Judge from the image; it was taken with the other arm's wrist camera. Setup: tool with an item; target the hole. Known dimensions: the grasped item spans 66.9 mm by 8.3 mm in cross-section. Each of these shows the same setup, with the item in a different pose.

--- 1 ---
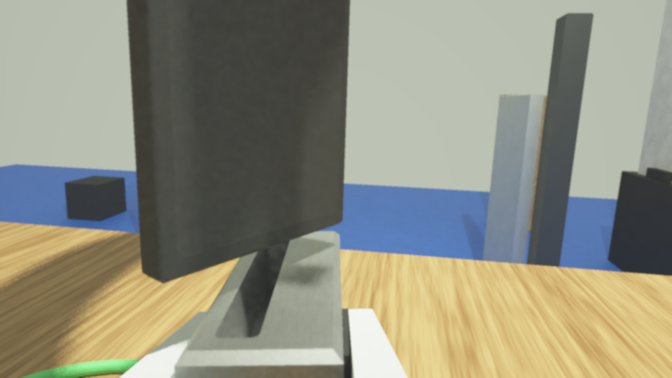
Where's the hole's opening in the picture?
[262, 274]

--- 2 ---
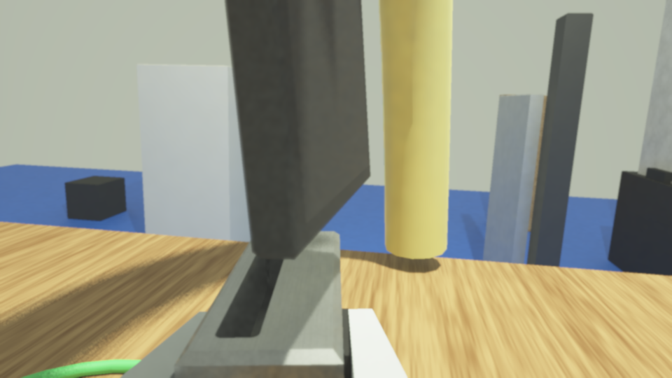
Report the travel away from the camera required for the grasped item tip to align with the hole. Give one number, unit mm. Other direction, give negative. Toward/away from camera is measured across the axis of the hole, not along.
21.2
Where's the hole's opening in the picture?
[262, 274]
